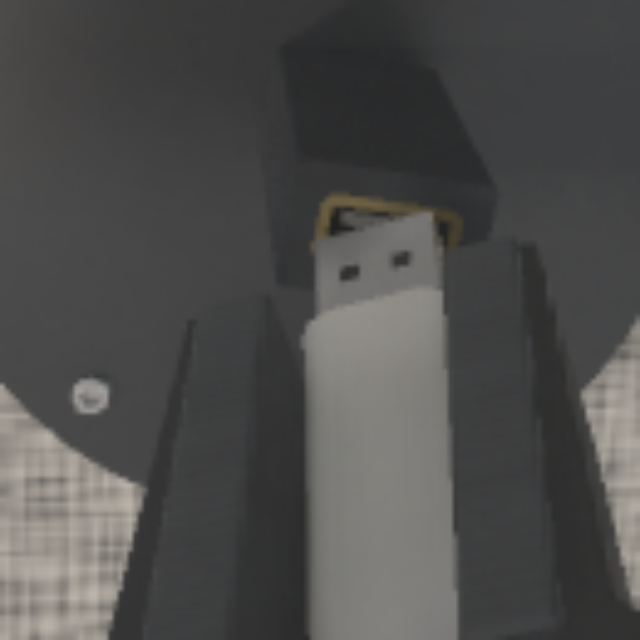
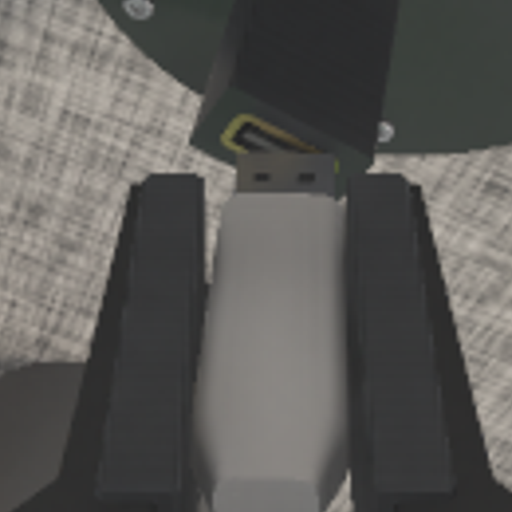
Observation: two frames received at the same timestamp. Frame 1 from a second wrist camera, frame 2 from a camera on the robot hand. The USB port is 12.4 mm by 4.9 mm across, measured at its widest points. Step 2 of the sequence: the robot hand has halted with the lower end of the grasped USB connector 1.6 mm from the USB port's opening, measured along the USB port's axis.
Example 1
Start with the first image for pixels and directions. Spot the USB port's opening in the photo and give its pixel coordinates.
[387, 236]
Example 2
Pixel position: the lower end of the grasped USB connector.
[378, 240]
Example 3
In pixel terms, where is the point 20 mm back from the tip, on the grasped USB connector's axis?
[391, 403]
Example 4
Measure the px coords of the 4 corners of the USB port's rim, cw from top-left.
[333, 204], [451, 221], [442, 267], [323, 250]
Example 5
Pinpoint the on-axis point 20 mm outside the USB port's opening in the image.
[417, 332]
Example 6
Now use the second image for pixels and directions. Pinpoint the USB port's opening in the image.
[279, 152]
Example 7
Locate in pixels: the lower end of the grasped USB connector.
[285, 167]
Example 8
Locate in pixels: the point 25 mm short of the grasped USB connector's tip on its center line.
[277, 303]
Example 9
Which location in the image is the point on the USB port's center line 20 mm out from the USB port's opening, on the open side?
[245, 291]
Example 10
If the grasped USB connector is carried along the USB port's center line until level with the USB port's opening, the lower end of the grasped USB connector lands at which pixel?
[288, 156]
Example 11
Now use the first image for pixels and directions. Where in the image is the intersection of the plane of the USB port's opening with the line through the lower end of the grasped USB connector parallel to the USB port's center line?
[376, 233]
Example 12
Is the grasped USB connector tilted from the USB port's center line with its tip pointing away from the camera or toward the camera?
Toward
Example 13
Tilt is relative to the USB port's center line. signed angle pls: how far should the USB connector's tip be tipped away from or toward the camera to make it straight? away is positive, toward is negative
+17°
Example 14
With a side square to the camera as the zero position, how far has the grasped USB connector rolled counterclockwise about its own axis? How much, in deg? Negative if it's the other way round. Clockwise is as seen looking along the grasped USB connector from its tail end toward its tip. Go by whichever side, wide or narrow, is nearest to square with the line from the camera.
12
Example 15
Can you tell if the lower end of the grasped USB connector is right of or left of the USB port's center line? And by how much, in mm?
1.1 mm left
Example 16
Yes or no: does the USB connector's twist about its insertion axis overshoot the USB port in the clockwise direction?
No
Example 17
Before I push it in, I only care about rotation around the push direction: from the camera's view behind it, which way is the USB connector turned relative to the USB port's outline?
Counterclockwise
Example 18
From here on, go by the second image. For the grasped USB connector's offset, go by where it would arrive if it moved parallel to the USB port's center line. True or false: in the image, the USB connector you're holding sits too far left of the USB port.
False
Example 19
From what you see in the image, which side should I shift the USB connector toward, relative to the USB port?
The left
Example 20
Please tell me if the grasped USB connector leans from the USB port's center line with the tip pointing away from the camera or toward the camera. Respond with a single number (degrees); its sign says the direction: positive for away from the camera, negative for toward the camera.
18
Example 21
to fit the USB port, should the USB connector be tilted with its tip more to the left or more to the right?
right
